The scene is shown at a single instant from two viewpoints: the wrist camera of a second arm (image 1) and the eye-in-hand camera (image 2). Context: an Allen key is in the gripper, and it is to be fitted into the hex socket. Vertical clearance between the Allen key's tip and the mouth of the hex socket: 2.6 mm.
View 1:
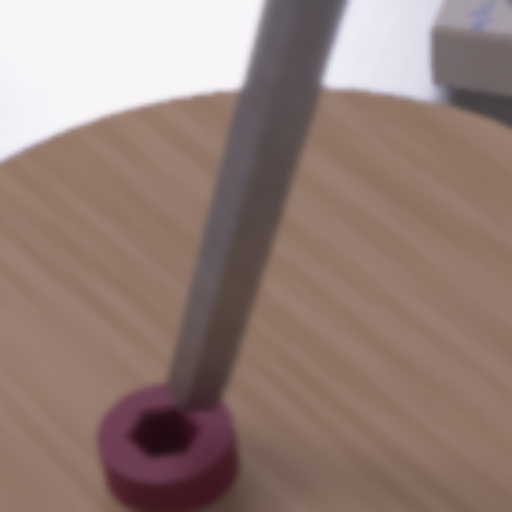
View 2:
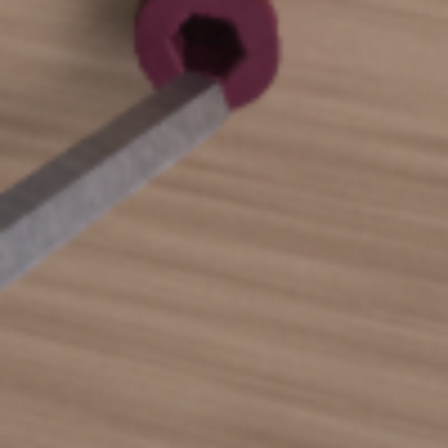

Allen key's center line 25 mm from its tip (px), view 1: (239, 236)
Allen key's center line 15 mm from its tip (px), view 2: (112, 163)
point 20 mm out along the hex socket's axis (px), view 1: (128, 243)
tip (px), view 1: (196, 387)
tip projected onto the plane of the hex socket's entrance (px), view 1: (200, 410)
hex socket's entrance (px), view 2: (206, 47)

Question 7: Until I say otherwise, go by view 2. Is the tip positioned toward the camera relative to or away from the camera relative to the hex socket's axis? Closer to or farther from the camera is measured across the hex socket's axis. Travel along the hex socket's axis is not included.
away

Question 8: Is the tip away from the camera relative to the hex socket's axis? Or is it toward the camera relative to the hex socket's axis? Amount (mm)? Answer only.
3.5 mm away

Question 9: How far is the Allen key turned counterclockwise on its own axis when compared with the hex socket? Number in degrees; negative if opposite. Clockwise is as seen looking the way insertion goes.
0
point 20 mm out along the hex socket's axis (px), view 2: (207, 165)
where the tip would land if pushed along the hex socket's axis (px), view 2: (200, 87)
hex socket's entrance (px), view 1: (165, 431)

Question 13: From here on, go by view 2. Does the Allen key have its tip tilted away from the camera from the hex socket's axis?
yes

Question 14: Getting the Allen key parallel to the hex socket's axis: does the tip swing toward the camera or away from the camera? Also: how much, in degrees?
4° toward

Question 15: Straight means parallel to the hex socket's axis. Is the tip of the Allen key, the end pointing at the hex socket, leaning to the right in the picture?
Yes
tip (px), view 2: (200, 101)
